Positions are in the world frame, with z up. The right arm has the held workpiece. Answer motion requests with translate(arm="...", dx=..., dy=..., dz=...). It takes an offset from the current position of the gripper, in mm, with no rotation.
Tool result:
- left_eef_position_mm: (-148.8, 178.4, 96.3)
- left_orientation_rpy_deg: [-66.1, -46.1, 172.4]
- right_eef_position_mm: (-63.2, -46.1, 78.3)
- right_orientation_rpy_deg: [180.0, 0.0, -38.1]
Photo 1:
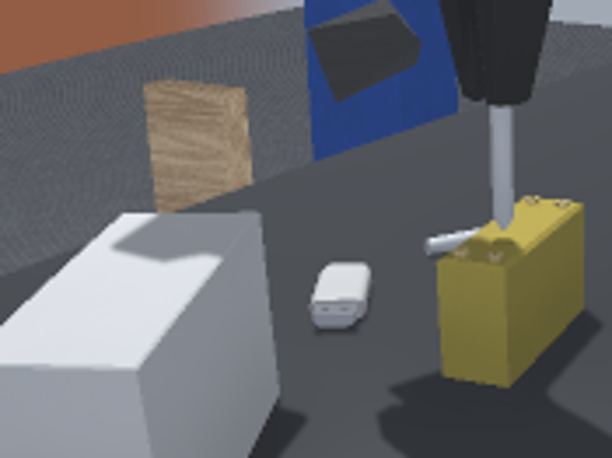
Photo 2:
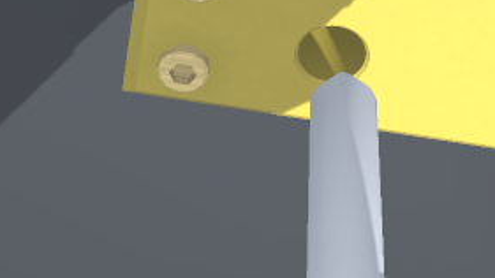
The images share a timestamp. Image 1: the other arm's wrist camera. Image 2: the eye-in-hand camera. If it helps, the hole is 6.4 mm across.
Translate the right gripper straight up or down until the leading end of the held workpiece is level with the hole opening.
translate(arm="right", dx=0.0, dy=0.0, dz=-3.6)
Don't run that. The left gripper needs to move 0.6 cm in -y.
translate(arm="left", dx=0.0, dy=-6.0, dz=0.0)
